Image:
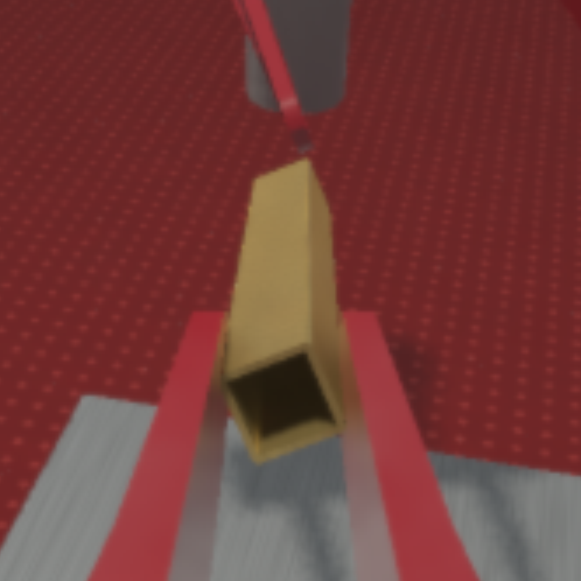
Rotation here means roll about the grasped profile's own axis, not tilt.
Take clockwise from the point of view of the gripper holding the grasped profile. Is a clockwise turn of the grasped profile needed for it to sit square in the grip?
Yes
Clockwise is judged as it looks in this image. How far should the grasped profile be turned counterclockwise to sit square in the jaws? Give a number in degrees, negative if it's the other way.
-22
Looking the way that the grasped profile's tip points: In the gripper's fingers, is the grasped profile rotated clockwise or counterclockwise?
Counterclockwise
